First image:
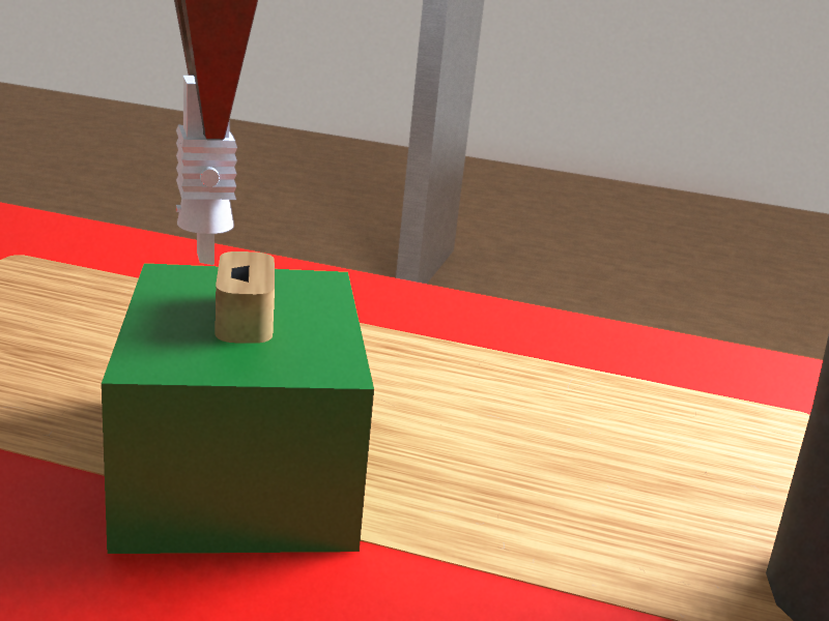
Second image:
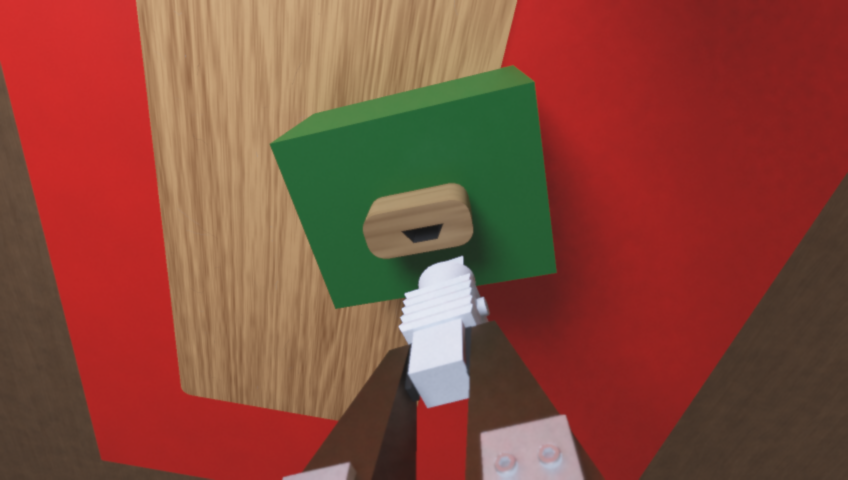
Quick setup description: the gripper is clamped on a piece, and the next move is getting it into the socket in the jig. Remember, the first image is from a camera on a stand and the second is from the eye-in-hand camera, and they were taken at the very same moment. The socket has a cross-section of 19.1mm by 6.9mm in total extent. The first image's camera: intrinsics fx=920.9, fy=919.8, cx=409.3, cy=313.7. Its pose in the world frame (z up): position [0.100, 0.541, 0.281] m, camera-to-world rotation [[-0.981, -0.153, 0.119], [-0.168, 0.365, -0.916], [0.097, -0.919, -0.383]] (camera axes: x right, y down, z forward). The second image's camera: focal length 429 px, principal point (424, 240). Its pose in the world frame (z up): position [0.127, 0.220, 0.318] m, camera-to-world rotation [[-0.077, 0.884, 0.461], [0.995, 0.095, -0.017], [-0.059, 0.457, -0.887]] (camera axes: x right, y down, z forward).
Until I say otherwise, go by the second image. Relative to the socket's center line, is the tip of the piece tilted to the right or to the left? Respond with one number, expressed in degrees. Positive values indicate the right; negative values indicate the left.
0

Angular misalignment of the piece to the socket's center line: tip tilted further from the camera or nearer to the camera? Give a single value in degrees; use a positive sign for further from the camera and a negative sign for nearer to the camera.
0

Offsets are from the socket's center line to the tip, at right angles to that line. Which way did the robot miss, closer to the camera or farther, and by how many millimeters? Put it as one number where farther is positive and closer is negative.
+10.4 mm

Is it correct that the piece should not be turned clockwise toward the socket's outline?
No

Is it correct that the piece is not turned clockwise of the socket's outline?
Yes

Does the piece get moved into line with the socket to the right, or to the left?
left

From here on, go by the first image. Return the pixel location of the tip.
(205, 258)

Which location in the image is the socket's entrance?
(240, 273)

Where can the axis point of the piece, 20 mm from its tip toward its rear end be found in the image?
(205, 207)

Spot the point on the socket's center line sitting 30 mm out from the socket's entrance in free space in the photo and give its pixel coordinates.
(242, 199)

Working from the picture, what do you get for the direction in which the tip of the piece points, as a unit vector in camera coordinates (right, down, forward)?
[-0.09, 0.92, 0.38]

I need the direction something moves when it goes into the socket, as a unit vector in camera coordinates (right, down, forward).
[-0.10, 0.92, 0.38]

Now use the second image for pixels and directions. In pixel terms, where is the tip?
(447, 266)

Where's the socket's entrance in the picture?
(423, 234)

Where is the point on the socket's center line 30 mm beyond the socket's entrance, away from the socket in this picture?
(419, 270)

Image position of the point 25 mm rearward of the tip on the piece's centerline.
(446, 300)

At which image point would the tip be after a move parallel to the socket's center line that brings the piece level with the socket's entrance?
(447, 256)

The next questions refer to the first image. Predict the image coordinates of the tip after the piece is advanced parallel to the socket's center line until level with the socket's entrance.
(204, 279)
